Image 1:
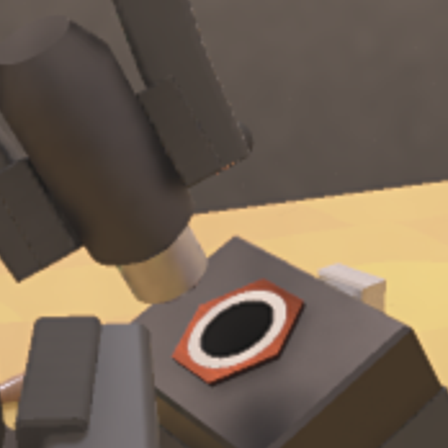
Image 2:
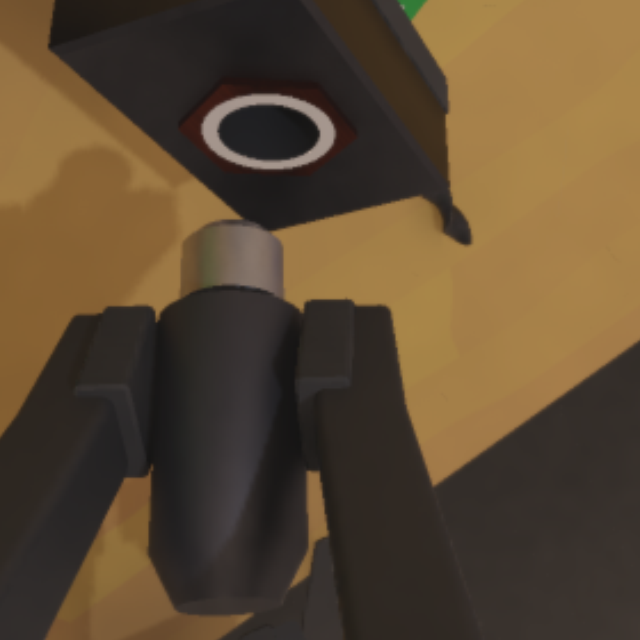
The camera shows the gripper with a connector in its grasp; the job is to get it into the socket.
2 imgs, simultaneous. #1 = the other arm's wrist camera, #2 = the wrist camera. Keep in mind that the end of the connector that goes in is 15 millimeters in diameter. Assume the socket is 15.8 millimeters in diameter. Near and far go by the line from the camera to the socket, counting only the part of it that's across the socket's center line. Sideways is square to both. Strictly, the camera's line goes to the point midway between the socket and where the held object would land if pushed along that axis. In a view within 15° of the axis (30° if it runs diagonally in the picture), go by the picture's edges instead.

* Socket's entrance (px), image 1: (236, 328)
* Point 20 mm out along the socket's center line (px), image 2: (266, 246)
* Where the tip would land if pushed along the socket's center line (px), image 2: (236, 142)
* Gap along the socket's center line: 16.8 mm
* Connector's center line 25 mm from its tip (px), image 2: (231, 393)
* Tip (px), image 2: (233, 236)
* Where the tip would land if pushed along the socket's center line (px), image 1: (214, 347)
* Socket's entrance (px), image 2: (268, 133)
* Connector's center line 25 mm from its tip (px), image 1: (113, 178)
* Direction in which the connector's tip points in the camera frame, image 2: [-0.07, -0.90, 0.44]
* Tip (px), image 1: (174, 283)
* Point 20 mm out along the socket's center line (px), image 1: (190, 251)
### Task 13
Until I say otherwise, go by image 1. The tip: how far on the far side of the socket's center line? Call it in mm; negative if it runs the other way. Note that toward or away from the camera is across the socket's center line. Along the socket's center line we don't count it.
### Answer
-1.6
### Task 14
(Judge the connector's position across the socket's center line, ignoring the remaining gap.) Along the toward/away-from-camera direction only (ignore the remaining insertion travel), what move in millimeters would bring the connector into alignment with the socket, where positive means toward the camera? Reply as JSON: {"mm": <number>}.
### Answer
{"mm": -1.6}
